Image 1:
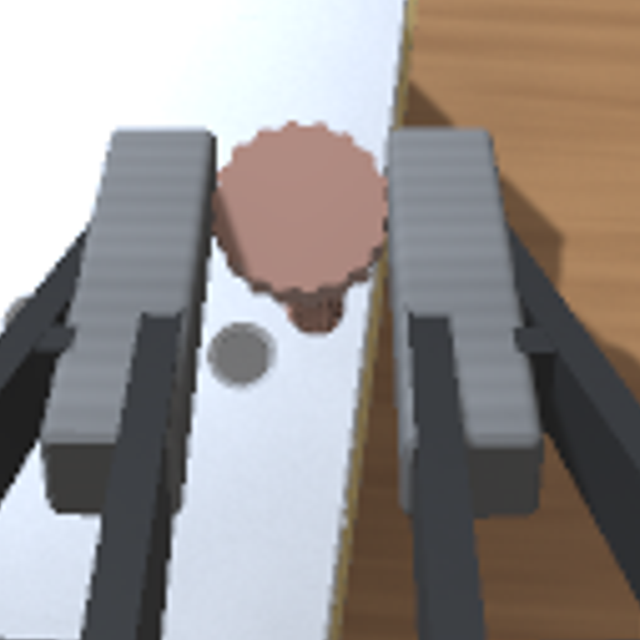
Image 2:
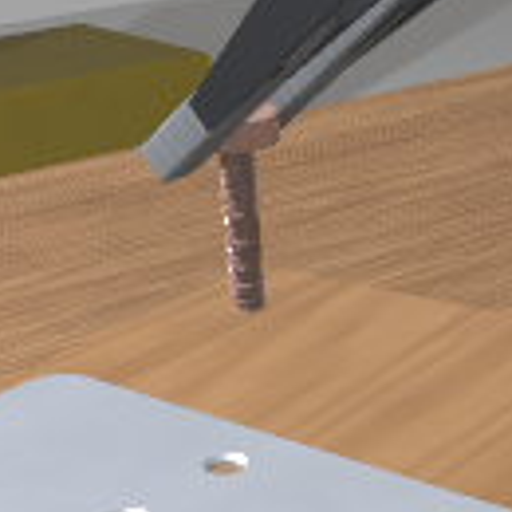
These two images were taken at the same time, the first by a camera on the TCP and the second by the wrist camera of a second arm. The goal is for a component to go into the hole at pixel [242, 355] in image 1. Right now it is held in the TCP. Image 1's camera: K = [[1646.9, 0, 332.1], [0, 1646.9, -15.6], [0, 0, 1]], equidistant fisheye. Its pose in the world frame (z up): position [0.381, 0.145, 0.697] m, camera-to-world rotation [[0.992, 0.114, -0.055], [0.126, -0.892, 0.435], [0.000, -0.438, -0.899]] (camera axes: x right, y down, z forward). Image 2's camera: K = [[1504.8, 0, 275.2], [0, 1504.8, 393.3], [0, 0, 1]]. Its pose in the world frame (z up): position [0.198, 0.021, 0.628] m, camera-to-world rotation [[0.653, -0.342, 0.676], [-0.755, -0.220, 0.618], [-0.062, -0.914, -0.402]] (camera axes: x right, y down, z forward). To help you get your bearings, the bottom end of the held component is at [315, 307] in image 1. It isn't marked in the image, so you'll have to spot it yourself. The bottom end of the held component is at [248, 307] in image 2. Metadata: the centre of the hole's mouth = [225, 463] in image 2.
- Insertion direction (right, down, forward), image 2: [0.06, 0.91, 0.40]
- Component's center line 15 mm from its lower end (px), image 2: [242, 223]
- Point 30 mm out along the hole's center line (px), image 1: [226, 286]
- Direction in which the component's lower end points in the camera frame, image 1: [0.03, 0.42, 0.91]
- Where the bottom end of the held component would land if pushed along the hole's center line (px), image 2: [258, 445]

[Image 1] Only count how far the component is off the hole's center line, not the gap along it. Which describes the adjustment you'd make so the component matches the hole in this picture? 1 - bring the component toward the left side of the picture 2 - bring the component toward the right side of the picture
1

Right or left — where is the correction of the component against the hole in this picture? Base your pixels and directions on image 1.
Left
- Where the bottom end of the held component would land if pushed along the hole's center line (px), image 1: [317, 365]
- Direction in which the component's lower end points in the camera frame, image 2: [0.06, 0.90, 0.43]
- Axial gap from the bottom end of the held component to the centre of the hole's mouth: 26.2 mm
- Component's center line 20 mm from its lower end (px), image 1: [307, 252]
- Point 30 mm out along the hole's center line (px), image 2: [212, 301]

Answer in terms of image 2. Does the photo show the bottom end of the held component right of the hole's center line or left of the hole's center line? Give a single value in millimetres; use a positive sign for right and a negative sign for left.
+6.0

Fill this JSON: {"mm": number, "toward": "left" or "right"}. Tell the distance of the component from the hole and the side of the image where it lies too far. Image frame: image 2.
{"mm": 6.0, "toward": "right"}

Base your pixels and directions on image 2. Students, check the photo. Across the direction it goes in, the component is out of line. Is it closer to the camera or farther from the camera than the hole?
Farther

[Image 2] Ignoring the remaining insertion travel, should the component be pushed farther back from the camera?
No.
